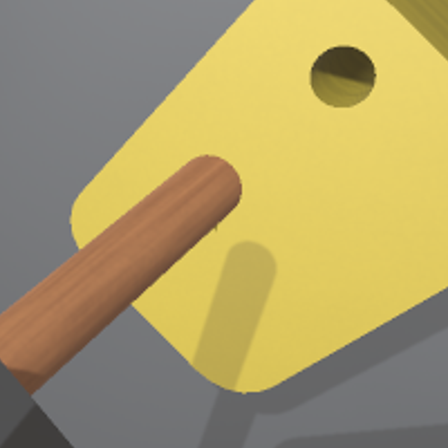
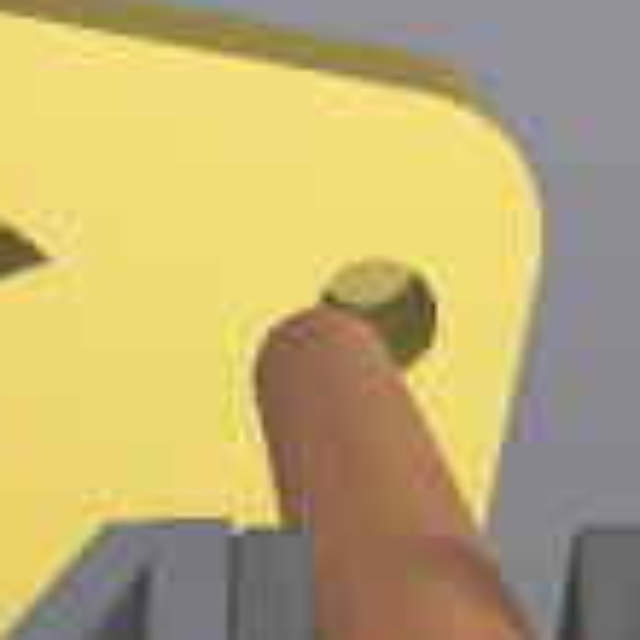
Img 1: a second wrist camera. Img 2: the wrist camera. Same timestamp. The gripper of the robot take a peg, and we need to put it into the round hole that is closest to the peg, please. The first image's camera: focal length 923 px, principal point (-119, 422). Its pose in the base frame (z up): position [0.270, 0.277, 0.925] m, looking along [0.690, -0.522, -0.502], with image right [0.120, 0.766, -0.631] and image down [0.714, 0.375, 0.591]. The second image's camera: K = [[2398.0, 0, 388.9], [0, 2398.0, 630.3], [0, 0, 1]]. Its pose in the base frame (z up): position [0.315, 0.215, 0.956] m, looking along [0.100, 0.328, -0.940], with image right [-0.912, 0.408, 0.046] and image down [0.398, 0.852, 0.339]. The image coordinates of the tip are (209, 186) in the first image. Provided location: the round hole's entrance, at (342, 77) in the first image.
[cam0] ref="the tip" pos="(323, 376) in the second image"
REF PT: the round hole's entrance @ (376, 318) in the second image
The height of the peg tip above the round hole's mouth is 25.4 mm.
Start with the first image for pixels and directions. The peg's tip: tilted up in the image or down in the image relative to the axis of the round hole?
down
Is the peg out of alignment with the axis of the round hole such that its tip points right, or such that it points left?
right
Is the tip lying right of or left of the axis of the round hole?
left
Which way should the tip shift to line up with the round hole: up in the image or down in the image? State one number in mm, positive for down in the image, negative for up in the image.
-2.9
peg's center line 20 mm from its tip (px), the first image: (113, 270)
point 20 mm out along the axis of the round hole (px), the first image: (270, 153)
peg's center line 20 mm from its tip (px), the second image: (355, 467)
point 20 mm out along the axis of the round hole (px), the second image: (392, 400)
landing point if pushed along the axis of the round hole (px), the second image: (315, 275)
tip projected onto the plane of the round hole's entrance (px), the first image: (304, 89)
